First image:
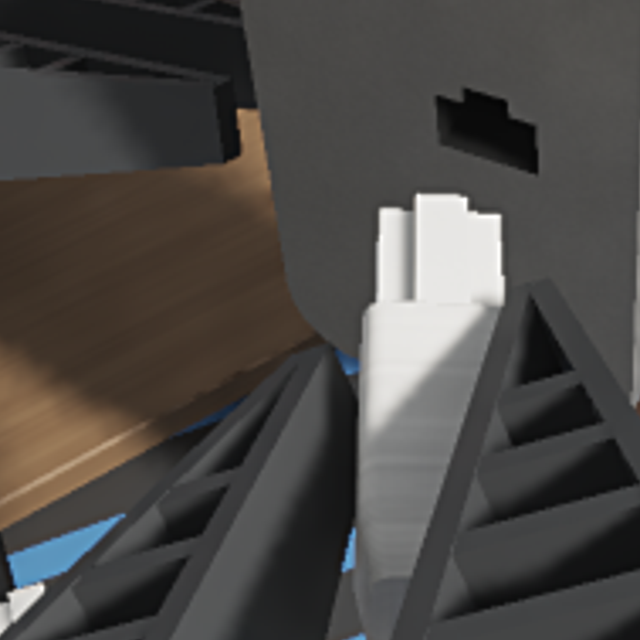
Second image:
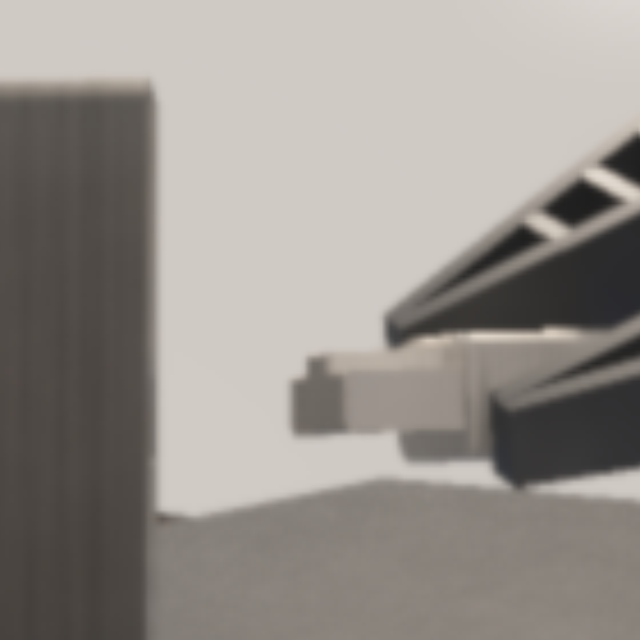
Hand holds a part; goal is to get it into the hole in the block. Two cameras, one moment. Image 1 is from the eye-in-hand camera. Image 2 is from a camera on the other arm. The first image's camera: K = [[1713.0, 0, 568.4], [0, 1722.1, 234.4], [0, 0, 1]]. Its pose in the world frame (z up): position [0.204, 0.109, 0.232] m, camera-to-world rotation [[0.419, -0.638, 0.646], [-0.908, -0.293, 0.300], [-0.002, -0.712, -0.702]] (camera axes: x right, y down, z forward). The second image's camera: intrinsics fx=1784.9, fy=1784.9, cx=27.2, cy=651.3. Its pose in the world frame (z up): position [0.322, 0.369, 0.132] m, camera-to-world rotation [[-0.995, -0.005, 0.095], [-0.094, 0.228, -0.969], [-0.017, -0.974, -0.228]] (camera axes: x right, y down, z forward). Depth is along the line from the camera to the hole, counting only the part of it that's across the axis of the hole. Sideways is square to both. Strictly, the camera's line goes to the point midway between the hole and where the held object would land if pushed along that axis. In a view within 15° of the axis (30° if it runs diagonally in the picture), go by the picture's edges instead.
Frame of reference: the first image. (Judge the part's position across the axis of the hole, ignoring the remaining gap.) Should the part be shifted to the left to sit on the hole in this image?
Yes
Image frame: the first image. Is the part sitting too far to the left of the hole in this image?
No
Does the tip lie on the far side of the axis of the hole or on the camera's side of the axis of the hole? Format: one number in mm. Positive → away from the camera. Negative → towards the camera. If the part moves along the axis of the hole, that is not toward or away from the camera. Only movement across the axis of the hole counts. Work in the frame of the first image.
-3.7
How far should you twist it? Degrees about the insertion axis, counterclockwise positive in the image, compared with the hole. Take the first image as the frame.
+7.5
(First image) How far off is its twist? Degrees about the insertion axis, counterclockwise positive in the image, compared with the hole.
-7.5
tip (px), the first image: (437, 233)
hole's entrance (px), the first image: (486, 135)
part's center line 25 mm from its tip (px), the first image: (440, 435)
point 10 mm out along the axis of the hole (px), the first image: (443, 193)
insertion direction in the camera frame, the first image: [0.42, -0.64, 0.65]
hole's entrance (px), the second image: (154, 430)
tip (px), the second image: (317, 404)
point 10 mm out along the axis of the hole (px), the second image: (248, 429)
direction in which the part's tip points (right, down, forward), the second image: [-0.92, 0.08, -0.38]
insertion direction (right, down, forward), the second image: [-1.00, -0.01, 0.09]
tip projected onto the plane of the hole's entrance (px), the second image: (155, 405)
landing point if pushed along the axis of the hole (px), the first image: (515, 127)
